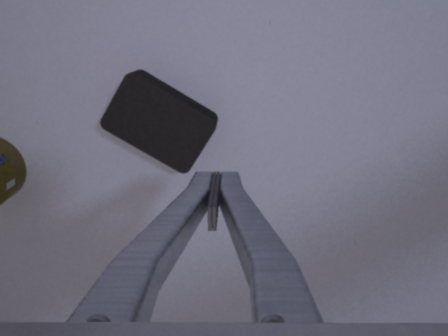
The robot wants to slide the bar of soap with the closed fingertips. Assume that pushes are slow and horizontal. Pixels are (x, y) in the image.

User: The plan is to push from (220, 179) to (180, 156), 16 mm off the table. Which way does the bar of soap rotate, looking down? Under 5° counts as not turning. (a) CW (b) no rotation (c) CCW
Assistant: a
